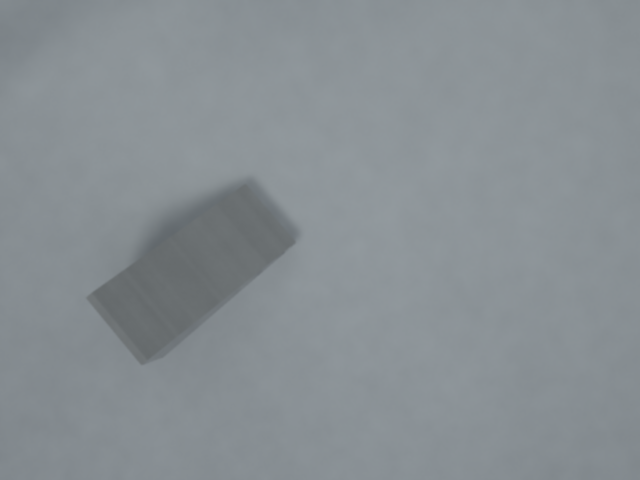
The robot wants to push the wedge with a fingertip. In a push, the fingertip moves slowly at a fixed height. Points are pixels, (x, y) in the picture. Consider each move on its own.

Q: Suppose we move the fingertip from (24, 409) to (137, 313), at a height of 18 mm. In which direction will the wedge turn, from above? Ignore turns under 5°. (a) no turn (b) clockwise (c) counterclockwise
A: a

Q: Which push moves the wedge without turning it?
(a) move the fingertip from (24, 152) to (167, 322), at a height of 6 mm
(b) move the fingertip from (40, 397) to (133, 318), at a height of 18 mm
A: (b)
